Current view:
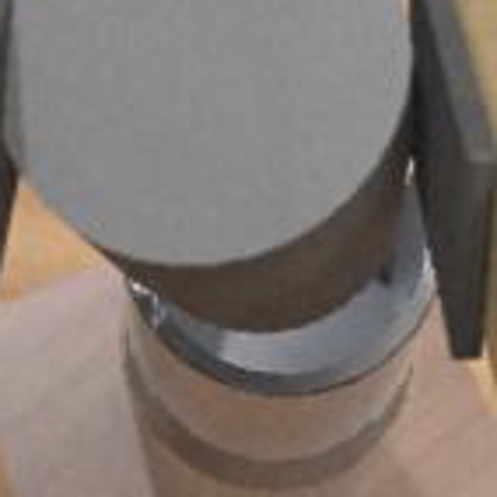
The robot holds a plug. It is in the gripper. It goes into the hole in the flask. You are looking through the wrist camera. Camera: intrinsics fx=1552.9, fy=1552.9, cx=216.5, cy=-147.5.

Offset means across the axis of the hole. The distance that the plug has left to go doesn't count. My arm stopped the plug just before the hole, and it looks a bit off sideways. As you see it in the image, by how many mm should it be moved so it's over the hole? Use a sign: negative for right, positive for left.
-1.8 mm
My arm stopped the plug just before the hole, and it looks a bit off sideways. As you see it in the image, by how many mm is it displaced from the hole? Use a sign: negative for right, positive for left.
+1.8 mm
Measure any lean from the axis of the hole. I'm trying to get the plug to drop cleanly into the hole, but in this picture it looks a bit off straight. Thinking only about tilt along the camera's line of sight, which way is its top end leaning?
Toward the camera
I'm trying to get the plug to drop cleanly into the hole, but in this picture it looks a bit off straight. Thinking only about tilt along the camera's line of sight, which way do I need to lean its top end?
Away from the camera
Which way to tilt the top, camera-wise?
Away from the camera.
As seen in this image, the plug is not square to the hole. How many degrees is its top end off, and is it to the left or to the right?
9 degrees, to the left
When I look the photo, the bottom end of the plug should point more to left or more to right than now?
left
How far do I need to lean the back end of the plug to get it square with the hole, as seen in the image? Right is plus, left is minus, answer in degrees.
9°
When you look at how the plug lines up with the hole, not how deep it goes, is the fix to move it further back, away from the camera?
Yes
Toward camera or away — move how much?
2.1 mm away from the camera.
